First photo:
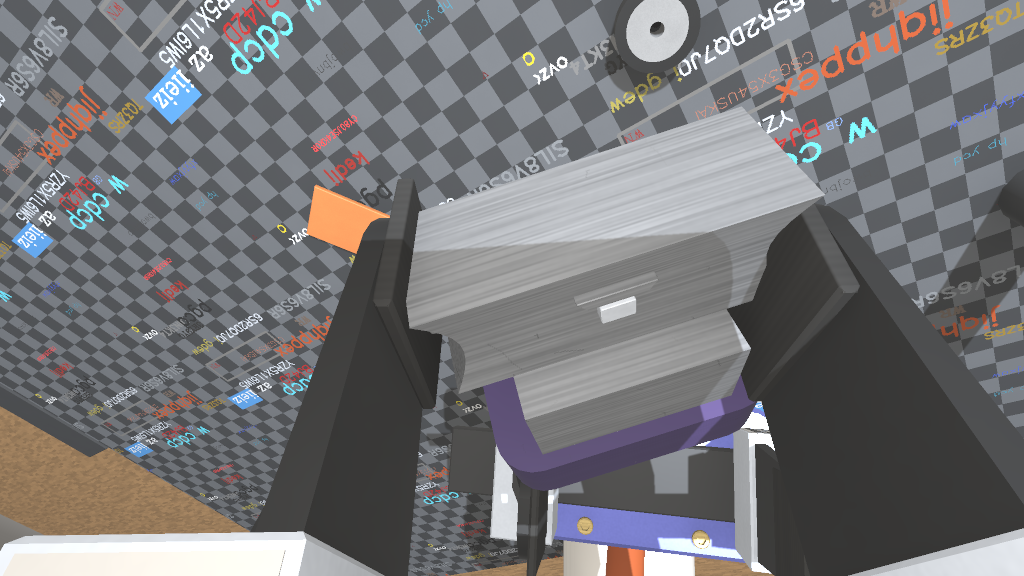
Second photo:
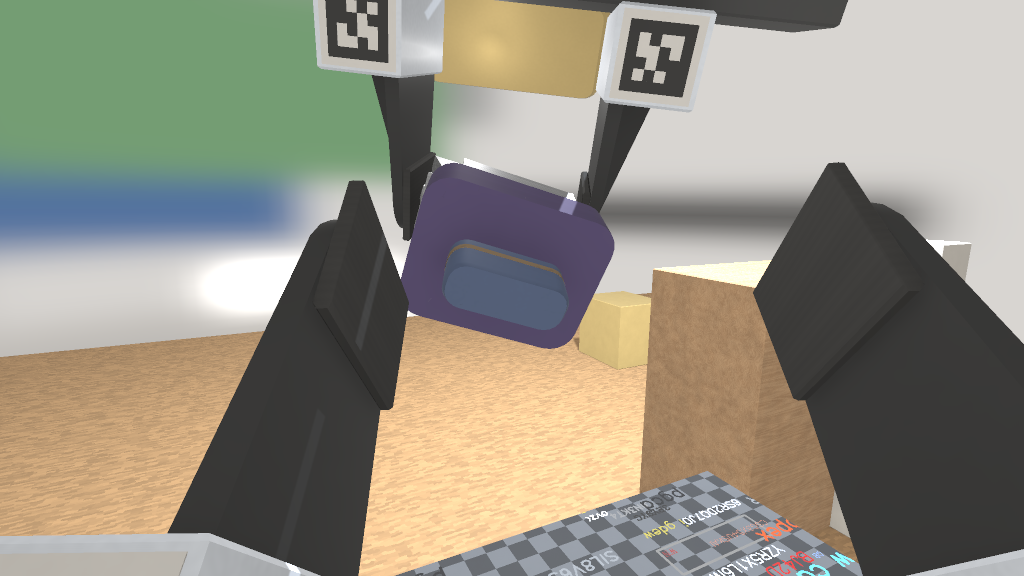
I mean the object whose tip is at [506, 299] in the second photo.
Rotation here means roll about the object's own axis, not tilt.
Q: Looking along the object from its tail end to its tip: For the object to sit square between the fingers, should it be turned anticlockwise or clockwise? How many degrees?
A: Clockwise, 13°
